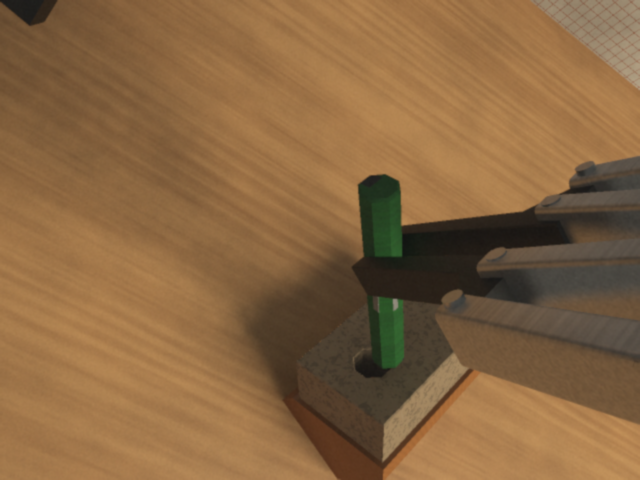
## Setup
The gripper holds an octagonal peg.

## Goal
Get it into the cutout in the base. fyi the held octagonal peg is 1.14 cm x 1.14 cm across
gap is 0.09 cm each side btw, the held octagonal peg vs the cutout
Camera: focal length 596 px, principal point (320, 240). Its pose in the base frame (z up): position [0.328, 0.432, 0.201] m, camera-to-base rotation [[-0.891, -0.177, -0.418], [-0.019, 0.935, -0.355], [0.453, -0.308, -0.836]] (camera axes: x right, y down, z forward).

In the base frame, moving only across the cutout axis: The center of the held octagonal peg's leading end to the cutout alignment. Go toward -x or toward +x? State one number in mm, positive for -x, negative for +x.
-4.9

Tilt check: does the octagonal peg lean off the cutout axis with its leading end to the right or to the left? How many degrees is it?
Right, 3 deg

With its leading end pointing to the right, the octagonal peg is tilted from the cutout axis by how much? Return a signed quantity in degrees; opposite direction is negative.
+3

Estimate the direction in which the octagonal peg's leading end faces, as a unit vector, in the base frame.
[-0.52, 0.40, -0.76]

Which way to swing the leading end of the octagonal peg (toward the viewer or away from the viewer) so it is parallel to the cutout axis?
Toward

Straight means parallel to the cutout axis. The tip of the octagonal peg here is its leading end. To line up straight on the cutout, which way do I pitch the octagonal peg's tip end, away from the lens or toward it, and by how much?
Toward the lens, 7°

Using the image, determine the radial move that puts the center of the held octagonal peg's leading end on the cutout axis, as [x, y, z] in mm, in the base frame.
[4.9, 0.0, -2.9]

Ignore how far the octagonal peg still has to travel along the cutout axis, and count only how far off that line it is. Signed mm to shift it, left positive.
5.7 mm

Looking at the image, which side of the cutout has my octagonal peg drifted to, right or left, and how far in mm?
Right, 5.7 mm

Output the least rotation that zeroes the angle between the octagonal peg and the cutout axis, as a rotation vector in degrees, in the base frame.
[5, -3, -5]

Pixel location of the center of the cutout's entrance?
(372, 362)

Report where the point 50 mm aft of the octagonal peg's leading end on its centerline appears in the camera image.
(383, 264)

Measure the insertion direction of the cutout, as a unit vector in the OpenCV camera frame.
[0.04, 0.78, 0.63]

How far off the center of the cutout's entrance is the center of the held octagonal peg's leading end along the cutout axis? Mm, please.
3.9 mm

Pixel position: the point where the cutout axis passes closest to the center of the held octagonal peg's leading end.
(372, 355)

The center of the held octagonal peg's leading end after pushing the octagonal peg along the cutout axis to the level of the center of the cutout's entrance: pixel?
(387, 362)
